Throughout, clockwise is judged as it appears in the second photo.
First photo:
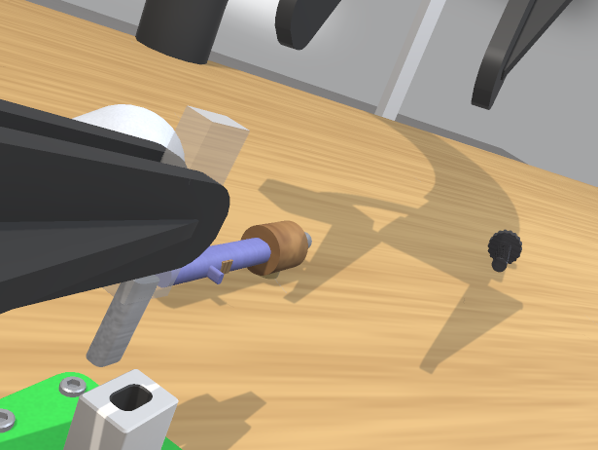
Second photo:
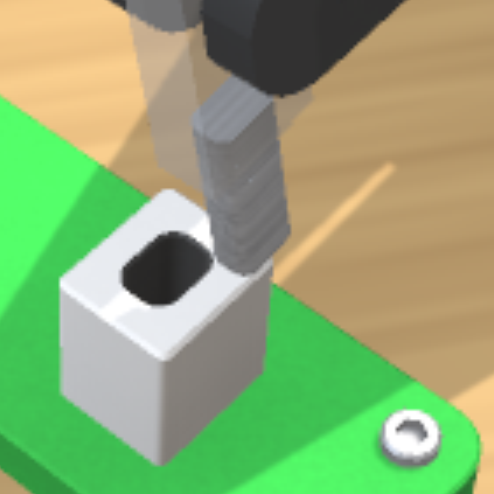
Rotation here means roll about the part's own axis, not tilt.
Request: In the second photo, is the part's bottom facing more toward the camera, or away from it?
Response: away
